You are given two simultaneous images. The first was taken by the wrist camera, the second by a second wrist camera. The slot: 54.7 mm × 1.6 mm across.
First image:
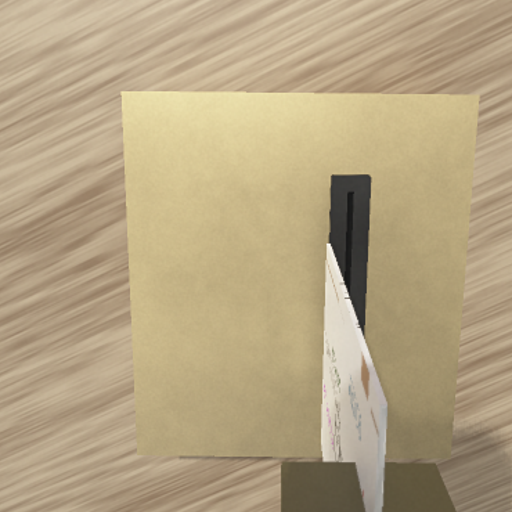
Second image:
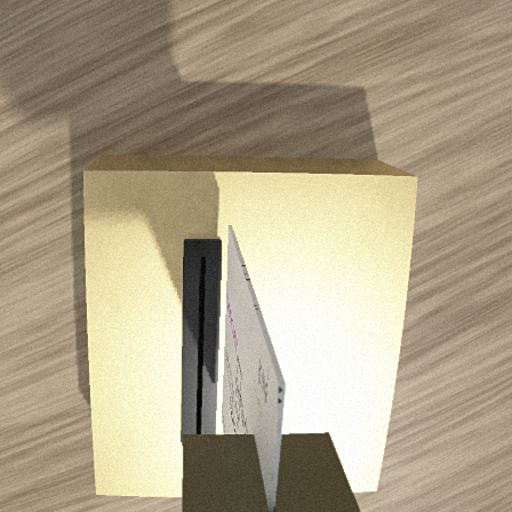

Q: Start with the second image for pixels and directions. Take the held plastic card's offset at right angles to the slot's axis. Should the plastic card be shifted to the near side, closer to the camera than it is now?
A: No
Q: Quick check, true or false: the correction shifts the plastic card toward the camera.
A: False
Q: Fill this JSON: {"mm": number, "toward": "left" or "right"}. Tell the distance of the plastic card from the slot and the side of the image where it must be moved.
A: {"mm": 8, "toward": "left"}
